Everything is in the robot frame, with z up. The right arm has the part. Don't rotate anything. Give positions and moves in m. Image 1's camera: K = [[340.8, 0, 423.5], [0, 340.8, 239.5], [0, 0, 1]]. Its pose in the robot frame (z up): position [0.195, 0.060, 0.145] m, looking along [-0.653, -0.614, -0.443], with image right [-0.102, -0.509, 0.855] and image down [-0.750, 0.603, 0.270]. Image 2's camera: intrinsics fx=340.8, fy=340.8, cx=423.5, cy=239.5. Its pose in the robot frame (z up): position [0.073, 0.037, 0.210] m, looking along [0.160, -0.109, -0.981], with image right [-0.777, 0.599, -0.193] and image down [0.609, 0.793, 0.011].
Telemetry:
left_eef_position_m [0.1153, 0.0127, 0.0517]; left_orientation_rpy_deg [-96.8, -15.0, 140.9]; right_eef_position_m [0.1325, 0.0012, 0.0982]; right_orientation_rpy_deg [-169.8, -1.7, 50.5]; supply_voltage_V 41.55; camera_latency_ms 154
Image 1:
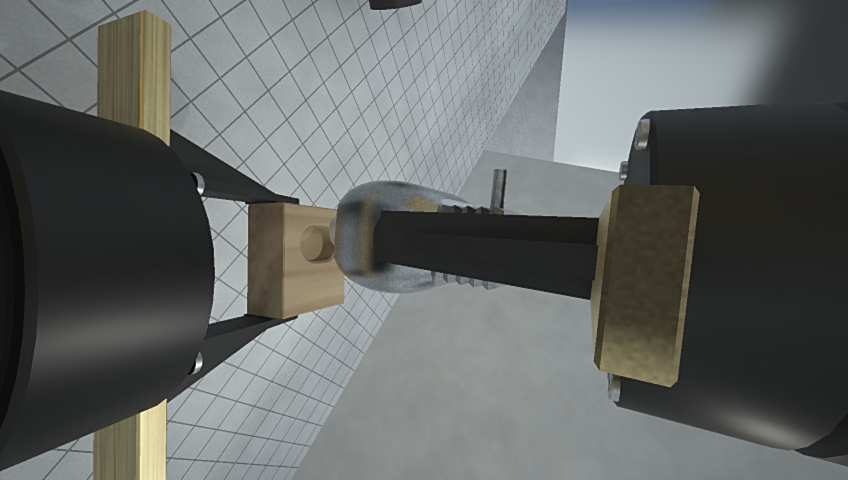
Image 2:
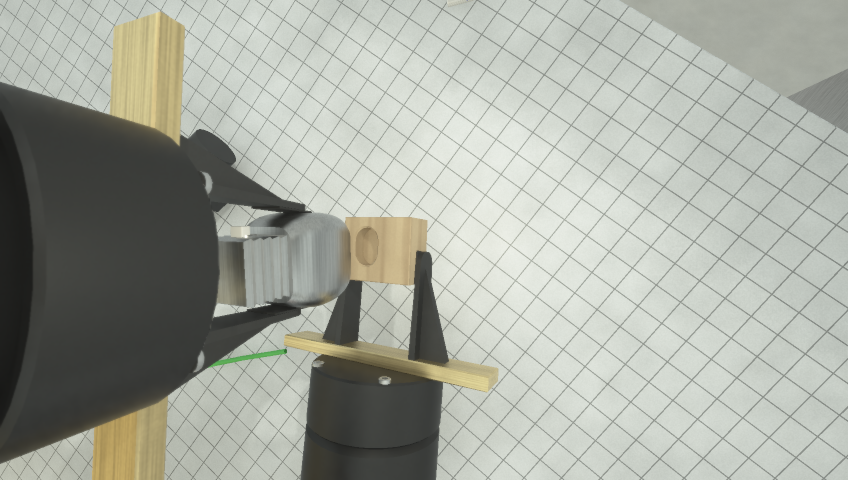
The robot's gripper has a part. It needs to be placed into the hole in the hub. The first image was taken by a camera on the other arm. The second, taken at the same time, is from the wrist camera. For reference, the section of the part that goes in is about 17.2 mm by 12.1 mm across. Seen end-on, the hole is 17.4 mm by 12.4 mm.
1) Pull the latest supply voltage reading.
41.55 V
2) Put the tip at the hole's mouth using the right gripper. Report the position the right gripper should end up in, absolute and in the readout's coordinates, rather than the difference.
[0.1253, 0.0047, 0.0863]
